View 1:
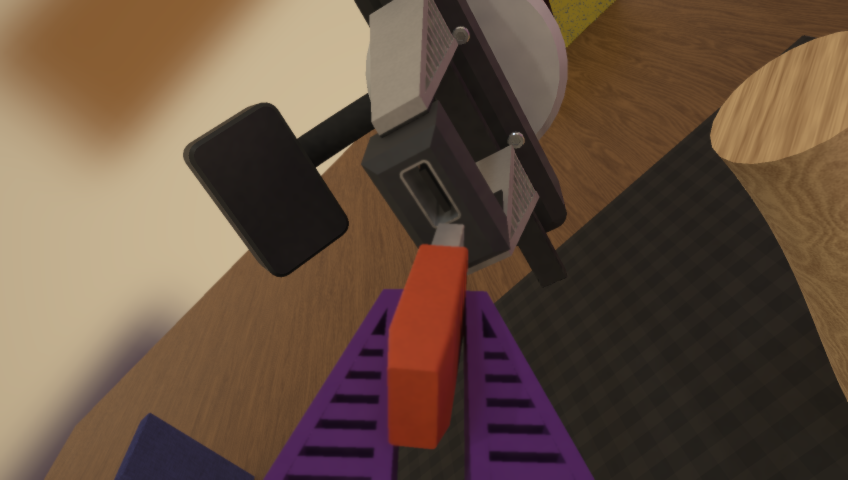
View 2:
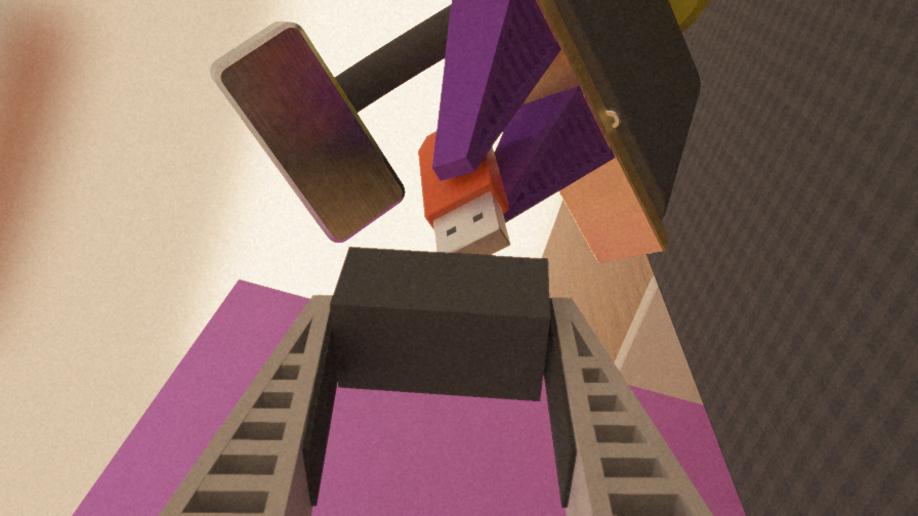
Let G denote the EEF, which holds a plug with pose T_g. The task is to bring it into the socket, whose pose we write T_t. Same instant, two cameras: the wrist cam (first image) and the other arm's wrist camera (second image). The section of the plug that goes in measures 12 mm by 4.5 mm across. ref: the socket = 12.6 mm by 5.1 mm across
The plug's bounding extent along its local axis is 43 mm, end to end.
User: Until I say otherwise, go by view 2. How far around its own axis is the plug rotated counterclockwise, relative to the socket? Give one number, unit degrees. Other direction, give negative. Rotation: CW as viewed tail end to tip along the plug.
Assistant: -30
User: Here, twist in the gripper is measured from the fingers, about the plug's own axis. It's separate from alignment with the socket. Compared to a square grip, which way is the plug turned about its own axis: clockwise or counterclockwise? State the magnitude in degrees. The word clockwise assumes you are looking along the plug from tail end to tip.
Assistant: 0°
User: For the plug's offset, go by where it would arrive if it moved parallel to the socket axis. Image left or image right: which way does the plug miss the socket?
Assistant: Image right
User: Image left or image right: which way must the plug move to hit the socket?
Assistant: Image left
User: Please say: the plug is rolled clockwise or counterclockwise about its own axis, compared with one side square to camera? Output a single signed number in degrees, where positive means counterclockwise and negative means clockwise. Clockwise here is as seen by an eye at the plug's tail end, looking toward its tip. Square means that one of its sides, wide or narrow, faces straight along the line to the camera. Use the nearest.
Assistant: -20
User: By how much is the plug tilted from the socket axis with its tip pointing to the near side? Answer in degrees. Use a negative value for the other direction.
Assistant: +1
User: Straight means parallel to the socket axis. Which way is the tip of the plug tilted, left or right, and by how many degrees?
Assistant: Right, 9 degrees
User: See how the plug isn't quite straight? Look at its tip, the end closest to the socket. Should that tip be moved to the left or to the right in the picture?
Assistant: Left
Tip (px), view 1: (450, 255)
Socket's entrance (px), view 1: (430, 195)
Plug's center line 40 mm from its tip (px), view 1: (416, 391)
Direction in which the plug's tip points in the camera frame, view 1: [0.14, -0.38, 0.92]
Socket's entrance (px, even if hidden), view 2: (422, 287)
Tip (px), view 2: (474, 252)
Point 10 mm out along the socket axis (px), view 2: (429, 250)
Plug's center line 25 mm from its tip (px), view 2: (460, 178)
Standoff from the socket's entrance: 10 mm
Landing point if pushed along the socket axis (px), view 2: (470, 291)
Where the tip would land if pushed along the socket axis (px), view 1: (451, 226)
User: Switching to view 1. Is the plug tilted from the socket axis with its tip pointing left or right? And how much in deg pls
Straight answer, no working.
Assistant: Right, 5°
